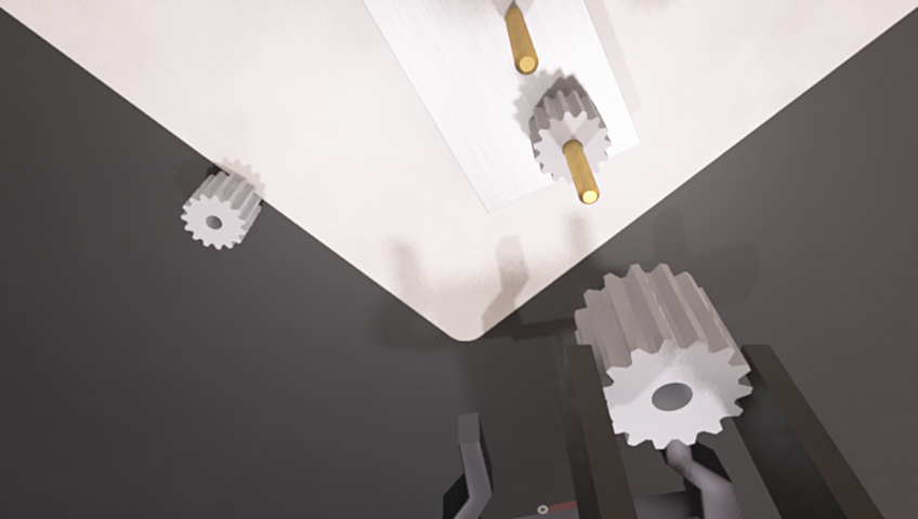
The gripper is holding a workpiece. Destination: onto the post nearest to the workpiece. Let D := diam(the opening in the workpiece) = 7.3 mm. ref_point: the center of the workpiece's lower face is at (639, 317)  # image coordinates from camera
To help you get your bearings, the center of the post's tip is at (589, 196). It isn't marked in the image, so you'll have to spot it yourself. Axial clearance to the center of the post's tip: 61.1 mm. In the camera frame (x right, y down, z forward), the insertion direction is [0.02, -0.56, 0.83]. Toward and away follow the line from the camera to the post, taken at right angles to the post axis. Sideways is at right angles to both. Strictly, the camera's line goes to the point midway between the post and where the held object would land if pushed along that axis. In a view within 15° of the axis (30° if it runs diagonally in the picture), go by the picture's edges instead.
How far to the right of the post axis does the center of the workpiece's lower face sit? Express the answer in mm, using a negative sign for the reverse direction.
1.2
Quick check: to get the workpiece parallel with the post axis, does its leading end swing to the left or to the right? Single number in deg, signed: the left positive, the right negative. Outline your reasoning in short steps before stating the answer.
Leading end at (639, 317)
20 mm back along its center line: (667, 384)
If it were straight, that would be at (665, 386)
The difference has a component of 2.1 px to the right
At about 5.61 px/mm, that's 2.1 / 5.61 = 0.4 mm
Its rear end leans asin(0.4 / 20) = 1° that way, so its leading end points to the left
So: -1
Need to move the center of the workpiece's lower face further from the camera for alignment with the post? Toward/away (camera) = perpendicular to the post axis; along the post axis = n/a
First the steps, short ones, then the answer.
Leading end at (639, 317), post at (589, 196)
Gap along the axis ≈ 61.1 mm
Pushed straight on, it lands at (590, 187)
Its miss has a component of 8.5 px nearer to the camera
Scale that way ≈ 2.87 px/mm
Offset = 8.5 / 2.87 = 3.0 mm
So: Yes
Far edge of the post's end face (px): (591, 202)
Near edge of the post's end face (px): (587, 191)
